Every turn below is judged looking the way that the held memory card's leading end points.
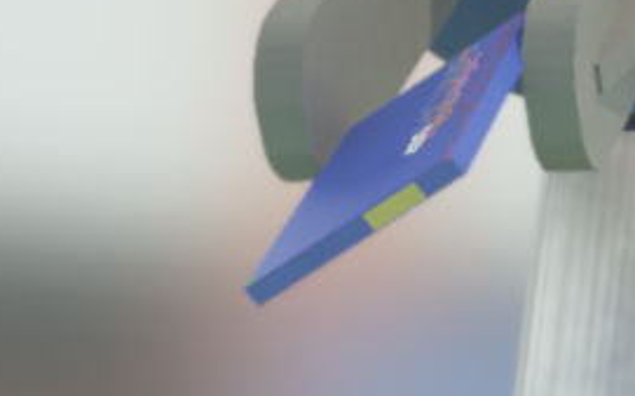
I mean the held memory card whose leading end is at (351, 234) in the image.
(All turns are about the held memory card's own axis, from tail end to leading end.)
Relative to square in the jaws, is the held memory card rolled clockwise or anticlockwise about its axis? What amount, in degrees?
30 deg clockwise
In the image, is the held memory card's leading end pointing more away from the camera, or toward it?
Toward
